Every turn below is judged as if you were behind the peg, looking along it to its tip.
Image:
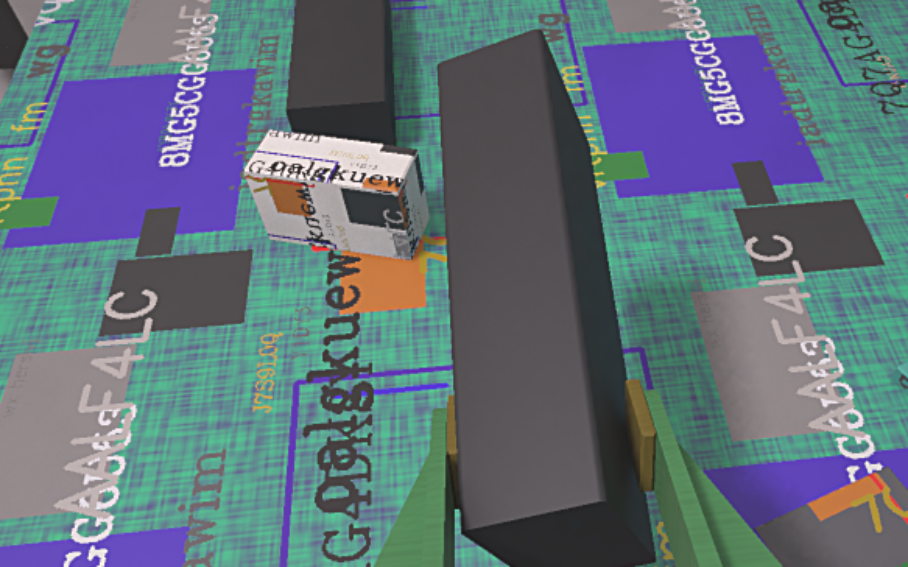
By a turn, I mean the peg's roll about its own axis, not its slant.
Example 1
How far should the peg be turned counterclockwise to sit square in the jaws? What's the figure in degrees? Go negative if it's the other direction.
-19
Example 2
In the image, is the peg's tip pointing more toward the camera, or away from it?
Away
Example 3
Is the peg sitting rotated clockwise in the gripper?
No
